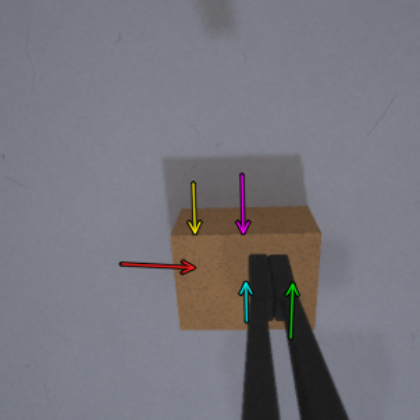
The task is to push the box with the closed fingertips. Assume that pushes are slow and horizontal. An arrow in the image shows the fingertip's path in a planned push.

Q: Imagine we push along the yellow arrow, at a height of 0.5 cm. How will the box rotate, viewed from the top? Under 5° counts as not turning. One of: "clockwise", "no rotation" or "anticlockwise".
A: anticlockwise
